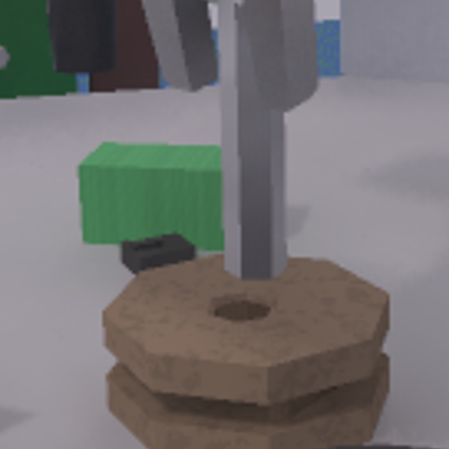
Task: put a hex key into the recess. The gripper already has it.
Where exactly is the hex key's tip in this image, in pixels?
(255, 272)

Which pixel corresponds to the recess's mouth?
(242, 306)

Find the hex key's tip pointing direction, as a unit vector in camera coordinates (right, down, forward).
[0.04, 0.96, 0.27]

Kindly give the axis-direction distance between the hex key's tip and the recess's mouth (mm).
11

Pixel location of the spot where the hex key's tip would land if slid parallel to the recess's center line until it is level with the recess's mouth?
(257, 335)

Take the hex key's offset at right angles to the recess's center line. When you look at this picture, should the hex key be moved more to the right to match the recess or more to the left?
left

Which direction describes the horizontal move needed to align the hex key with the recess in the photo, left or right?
Left

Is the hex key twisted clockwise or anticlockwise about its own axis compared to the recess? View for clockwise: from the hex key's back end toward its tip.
clockwise

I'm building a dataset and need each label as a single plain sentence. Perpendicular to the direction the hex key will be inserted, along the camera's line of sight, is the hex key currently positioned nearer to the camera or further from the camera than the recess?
It is positioned nearer to the camera.
